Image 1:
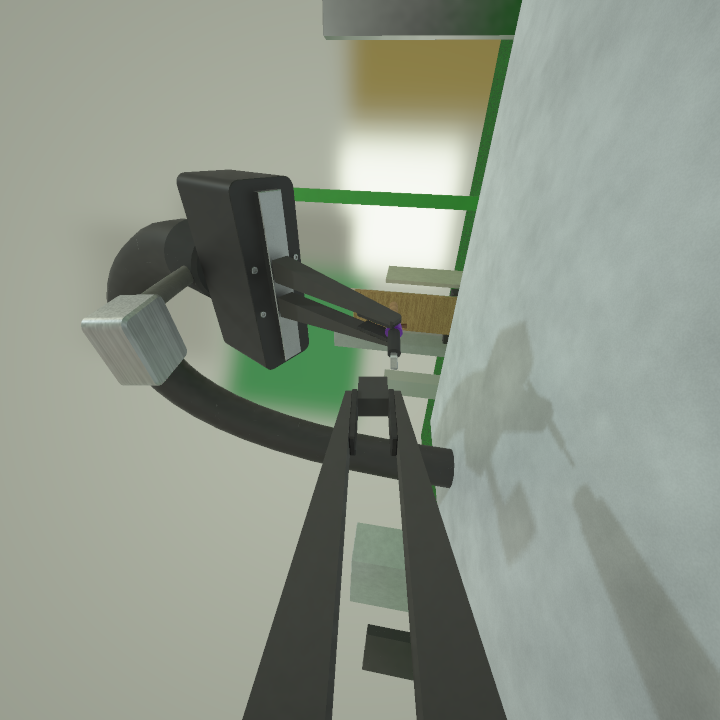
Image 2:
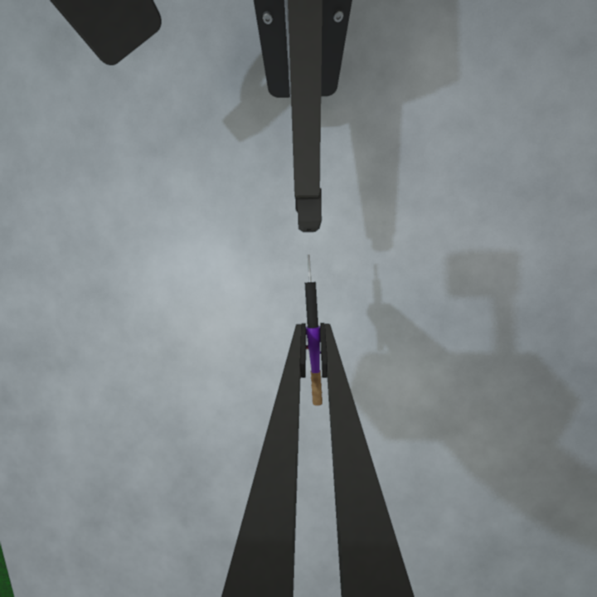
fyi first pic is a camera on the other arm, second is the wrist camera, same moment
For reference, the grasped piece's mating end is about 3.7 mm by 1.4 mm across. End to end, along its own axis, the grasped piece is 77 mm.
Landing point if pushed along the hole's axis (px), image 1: x=395, y=381
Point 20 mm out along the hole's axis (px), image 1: x=372, y=356
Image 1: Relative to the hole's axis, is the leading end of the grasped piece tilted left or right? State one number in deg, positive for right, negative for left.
-3.1
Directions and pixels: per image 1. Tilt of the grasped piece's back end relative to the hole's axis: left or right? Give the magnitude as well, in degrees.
Right, 3.1°
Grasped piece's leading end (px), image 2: x=308, y=254
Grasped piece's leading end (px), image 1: x=394, y=368
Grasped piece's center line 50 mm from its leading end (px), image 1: x=393, y=322
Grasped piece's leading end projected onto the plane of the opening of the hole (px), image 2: x=308, y=235
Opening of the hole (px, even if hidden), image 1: x=372, y=381
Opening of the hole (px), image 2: x=308, y=230
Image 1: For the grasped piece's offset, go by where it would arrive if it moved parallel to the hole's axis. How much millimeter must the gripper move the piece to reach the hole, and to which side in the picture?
11 mm to the left
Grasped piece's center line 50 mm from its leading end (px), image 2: x=314, y=352
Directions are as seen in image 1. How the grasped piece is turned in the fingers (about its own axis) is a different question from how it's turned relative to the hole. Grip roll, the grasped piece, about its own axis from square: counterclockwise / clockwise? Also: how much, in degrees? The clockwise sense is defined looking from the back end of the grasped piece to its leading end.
Unclear from this view: probably between 9.0° clockwise and 21.0° counterclockwise. I'd look again from closer, or from another side.
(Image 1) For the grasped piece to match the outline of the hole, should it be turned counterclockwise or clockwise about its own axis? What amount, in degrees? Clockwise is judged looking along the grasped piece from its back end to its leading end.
Unclear from this view: probably between 23.0° clockwise and 7.0° counterclockwise. A closer look or another angle would help.
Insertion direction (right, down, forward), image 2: [-0.02, -1.00, 0.00]
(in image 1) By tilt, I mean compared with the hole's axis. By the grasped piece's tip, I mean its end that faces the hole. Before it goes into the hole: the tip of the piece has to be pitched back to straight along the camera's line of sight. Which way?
Away from the lens
